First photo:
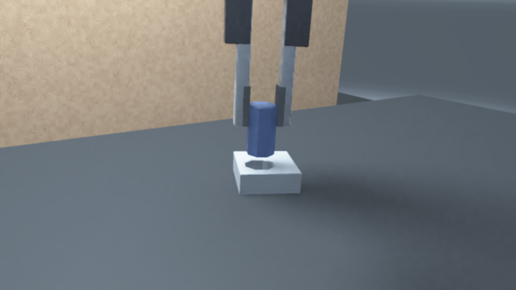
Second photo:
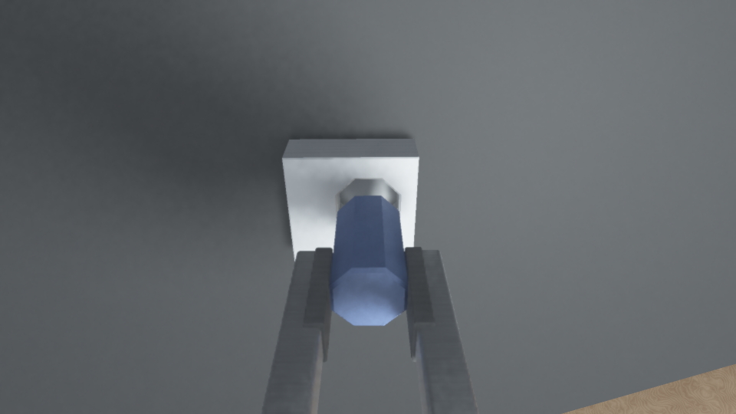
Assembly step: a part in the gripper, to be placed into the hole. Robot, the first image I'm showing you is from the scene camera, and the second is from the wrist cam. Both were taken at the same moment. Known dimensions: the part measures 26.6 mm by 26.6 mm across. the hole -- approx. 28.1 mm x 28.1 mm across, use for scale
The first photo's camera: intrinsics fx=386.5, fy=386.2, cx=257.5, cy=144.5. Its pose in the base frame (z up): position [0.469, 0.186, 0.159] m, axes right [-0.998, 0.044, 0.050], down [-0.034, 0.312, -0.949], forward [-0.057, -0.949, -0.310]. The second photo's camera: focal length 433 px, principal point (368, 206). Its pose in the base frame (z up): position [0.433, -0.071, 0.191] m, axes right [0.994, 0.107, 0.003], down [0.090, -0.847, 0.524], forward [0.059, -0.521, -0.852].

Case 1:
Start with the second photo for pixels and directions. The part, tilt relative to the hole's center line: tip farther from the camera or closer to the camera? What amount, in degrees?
0 degrees
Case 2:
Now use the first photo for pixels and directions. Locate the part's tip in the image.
(260, 153)
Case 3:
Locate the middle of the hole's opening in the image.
(259, 164)
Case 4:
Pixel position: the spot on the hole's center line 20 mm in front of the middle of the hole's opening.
(260, 145)
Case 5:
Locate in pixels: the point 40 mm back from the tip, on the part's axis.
(262, 114)
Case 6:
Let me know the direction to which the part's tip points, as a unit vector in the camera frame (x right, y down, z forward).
[-0.05, 0.95, 0.31]
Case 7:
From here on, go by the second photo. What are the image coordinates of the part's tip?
(368, 220)
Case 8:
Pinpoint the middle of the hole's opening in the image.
(368, 206)
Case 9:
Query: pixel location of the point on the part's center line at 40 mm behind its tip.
(368, 281)
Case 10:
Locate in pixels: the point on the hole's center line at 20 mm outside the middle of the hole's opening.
(368, 231)
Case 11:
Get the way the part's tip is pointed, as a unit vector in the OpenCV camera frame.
[0.00, -0.52, 0.85]
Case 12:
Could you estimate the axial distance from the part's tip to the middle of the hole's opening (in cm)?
1.14 cm
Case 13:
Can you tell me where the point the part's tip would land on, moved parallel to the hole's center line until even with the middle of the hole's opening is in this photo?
(368, 206)
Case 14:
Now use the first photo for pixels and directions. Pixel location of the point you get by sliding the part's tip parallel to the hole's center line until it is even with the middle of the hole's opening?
(259, 164)
